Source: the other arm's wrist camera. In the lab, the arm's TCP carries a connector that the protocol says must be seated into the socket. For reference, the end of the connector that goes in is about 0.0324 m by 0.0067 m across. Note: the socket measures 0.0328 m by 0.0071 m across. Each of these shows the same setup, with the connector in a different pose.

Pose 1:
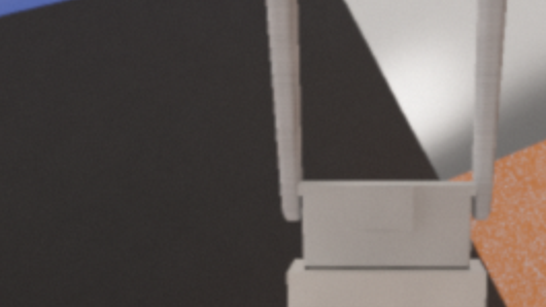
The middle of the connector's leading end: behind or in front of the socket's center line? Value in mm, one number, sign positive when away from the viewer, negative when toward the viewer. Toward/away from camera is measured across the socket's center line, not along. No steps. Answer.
0.0
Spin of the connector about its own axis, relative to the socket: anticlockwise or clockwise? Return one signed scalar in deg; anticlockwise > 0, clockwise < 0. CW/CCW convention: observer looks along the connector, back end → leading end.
0

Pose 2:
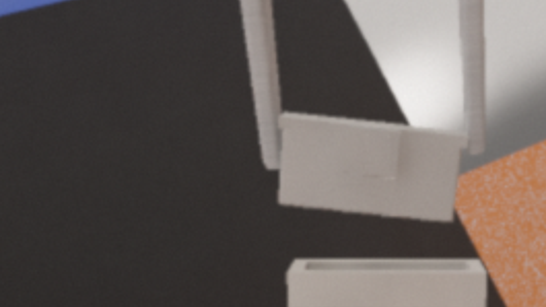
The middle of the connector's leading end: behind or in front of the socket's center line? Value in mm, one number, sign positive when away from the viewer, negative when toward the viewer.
-4.5
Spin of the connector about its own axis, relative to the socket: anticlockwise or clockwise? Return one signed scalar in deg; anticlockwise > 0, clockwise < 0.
-1

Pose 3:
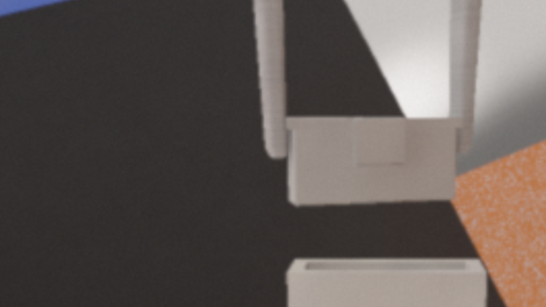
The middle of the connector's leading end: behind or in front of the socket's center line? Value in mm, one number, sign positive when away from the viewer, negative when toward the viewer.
1.3
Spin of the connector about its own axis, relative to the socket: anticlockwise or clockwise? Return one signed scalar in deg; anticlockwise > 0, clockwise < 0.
17

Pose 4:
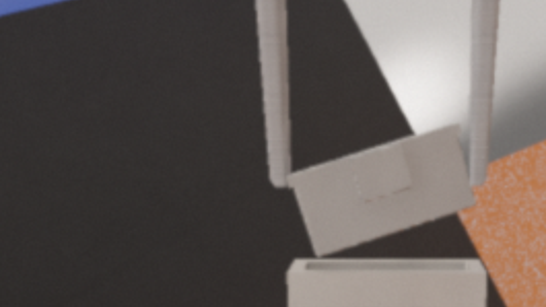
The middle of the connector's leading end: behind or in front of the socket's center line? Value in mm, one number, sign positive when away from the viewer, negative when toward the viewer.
-1.5
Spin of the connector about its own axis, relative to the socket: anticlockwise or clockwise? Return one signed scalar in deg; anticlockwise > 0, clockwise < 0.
9

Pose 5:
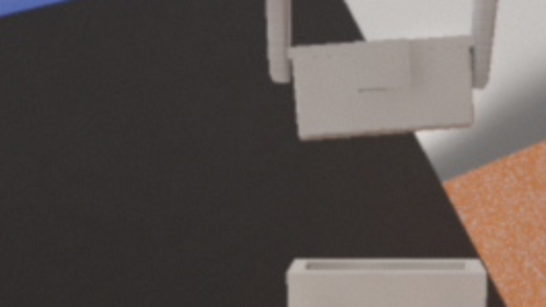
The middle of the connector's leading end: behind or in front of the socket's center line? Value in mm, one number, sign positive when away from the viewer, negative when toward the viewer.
-2.2
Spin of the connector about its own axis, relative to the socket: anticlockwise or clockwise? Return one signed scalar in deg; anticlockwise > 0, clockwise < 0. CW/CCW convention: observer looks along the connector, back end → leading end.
2

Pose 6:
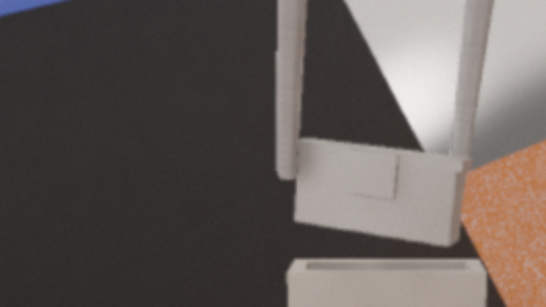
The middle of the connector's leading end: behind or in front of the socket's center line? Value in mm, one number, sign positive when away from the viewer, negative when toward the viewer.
-0.8
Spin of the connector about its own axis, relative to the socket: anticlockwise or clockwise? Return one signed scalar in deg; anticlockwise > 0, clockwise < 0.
-21

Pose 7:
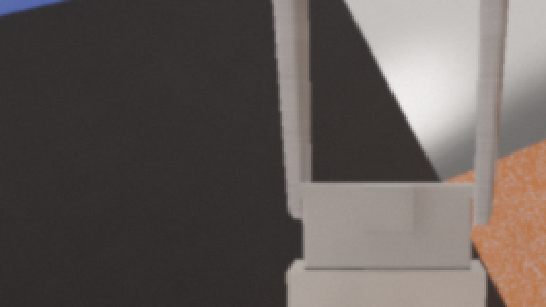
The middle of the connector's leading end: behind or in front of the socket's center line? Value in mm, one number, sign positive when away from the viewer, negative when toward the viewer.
-0.2
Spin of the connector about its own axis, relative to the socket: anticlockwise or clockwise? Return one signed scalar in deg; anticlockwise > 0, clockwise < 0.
0
